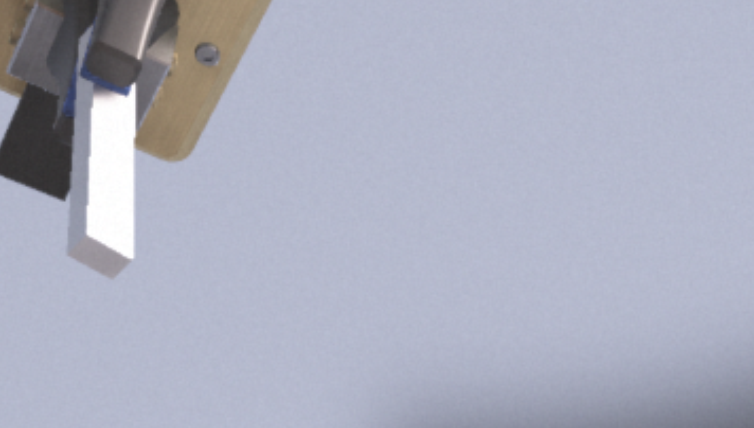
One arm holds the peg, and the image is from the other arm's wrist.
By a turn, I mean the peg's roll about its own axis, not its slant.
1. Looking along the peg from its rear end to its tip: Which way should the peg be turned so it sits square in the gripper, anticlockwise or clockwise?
clockwise
